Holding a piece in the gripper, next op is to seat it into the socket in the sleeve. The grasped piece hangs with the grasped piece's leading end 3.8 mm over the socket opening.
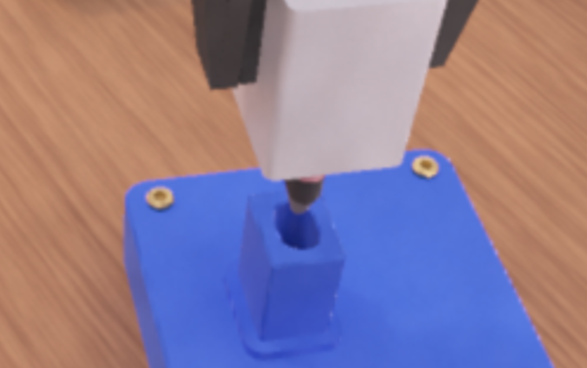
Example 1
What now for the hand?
It's lined up and straight, so slide it straight in.
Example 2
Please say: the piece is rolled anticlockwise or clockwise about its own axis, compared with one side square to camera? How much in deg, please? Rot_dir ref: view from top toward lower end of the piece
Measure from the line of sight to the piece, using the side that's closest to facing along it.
23 degrees anticlockwise
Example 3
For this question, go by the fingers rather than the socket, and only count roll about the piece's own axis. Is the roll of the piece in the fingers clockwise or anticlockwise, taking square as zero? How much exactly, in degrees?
0 degrees
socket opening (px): (296, 224)
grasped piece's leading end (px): (296, 204)
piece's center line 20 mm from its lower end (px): (318, 86)
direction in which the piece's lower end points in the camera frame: [-0.06, 0.60, 0.80]
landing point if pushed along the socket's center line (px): (293, 224)
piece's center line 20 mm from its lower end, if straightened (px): (318, 86)
